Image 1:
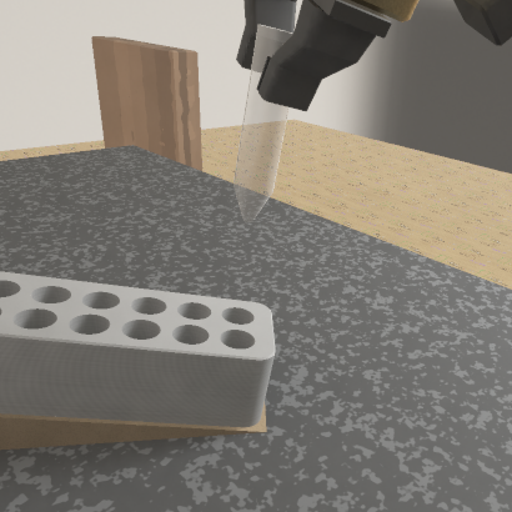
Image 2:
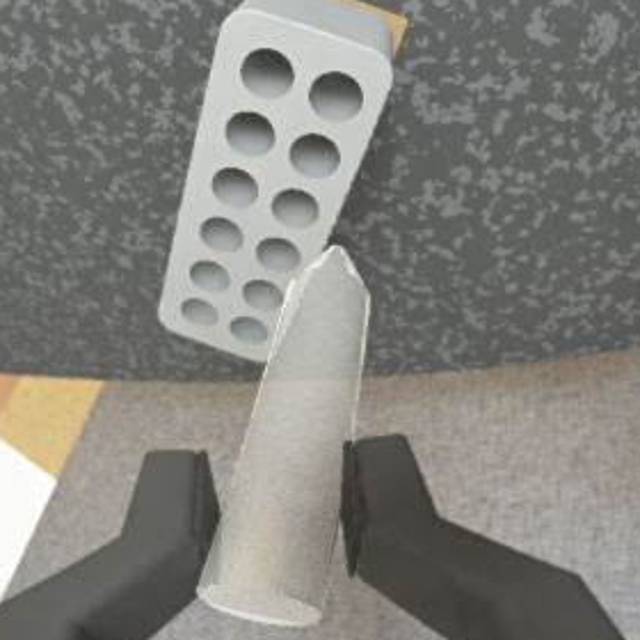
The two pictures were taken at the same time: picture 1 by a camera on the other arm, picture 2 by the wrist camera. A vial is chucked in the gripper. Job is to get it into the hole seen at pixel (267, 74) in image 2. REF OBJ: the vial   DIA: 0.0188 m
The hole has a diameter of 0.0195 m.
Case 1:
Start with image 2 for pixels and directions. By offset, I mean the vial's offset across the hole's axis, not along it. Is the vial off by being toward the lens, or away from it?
Away from the lens, 6 mm.
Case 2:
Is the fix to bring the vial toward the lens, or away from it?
Toward the lens, 6 mm.
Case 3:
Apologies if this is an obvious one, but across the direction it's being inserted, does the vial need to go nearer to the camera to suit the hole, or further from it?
nearer
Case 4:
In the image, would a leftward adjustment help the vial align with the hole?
Yes
